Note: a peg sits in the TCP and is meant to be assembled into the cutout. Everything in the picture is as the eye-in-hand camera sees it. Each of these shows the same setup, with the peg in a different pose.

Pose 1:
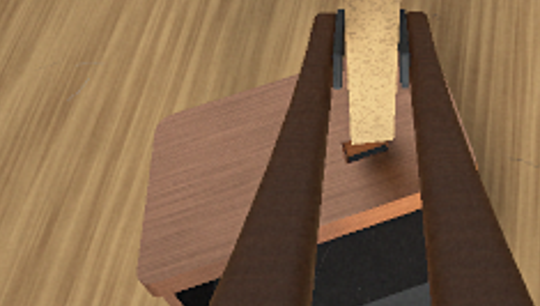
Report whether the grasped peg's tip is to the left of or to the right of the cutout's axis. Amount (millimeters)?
3 mm right

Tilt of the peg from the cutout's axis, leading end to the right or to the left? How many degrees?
9° left
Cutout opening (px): (365, 145)
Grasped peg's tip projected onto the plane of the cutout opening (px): (375, 142)
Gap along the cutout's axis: 5 mm

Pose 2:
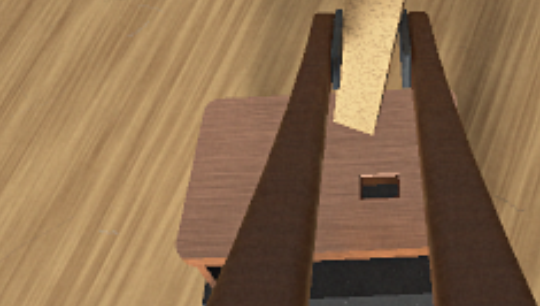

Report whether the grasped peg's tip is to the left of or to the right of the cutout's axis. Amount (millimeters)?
4 mm left

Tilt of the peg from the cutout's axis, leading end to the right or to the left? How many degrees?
8° left
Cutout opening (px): (379, 186)
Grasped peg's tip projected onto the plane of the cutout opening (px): (368, 181)
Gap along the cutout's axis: 45 mm

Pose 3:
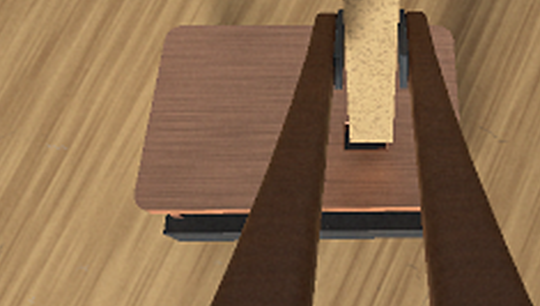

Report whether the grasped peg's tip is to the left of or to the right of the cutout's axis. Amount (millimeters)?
2 mm right

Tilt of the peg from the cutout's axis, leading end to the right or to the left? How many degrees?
1° right
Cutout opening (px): (365, 136)
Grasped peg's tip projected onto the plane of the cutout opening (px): (370, 140)

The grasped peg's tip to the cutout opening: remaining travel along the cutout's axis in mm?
Can't tell exactly from nearly end-on: about 5 to 27 mm. A side view would settle it.

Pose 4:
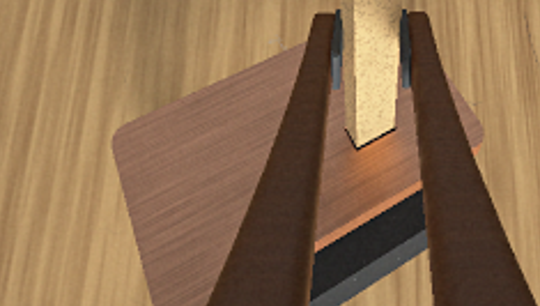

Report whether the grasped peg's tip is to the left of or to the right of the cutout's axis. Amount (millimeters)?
0 mm

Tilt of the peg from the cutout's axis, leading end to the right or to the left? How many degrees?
0°
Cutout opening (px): (370, 128)
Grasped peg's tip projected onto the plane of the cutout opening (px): (370, 127)
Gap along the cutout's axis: 0 mm

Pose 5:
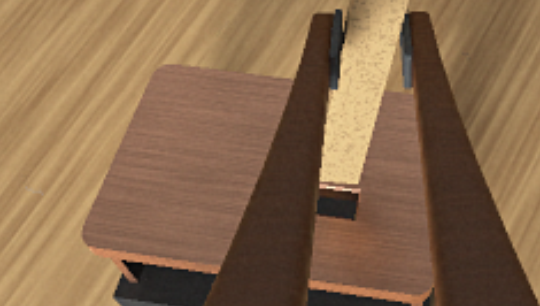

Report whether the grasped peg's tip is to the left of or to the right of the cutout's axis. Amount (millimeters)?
1 mm right

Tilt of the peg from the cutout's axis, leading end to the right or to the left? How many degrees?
13° left
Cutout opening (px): (334, 202)
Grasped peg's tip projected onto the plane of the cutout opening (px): (337, 189)
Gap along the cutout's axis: 12 mm

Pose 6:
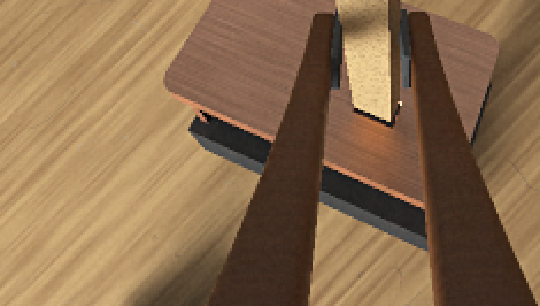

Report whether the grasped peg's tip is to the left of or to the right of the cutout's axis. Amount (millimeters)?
0 mm

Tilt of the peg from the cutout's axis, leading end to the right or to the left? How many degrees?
0°
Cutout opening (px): (377, 107)
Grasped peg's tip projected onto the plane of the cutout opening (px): (377, 107)
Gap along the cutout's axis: 3 mm

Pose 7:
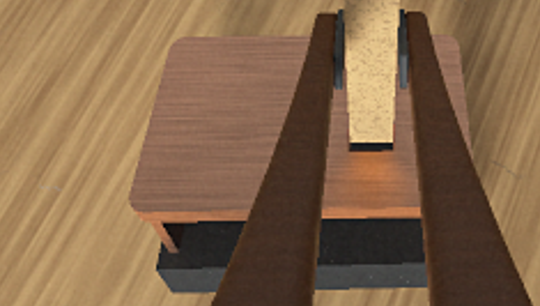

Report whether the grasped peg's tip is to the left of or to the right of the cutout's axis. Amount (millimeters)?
0 mm

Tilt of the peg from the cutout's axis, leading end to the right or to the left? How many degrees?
0°
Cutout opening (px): (371, 137)
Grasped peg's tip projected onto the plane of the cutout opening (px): (371, 137)
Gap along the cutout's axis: 4 mm

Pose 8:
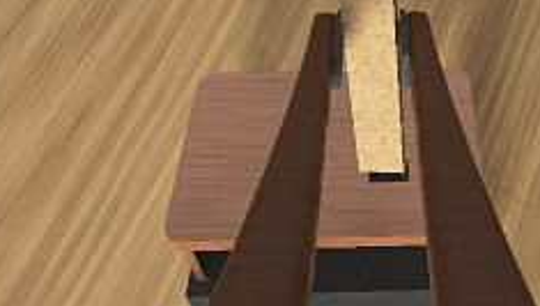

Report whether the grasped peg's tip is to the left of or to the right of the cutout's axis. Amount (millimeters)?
2 mm left

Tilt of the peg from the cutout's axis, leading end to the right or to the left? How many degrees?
3° right
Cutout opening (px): (388, 169)
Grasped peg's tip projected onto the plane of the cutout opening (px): (382, 199)
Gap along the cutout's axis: 25 mm
